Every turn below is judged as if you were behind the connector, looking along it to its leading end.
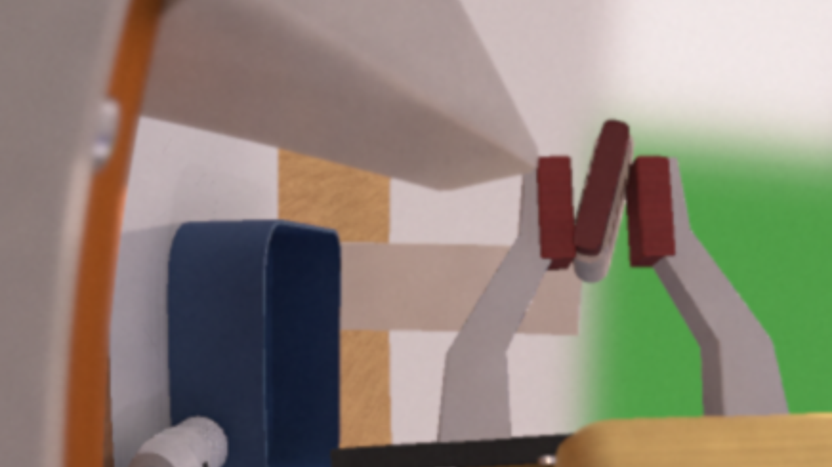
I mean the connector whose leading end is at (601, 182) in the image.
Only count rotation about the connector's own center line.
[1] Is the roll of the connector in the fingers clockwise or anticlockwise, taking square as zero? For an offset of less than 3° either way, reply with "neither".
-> anticlockwise
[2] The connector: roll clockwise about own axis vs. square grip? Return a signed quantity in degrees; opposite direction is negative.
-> -17
